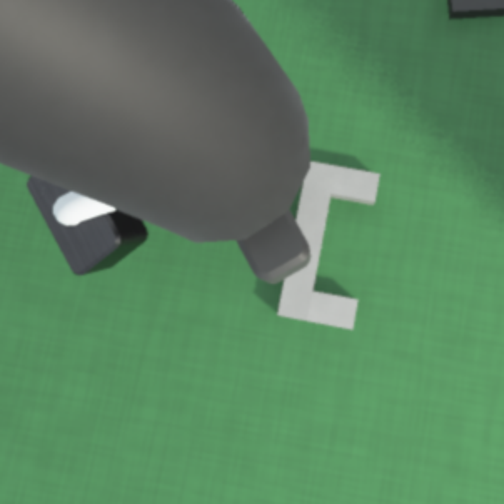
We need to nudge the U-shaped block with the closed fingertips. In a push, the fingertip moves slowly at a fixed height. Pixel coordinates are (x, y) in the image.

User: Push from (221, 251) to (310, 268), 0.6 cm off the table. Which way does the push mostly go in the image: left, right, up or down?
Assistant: right

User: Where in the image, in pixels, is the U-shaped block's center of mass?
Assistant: (320, 242)

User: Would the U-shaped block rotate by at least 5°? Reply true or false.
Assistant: true
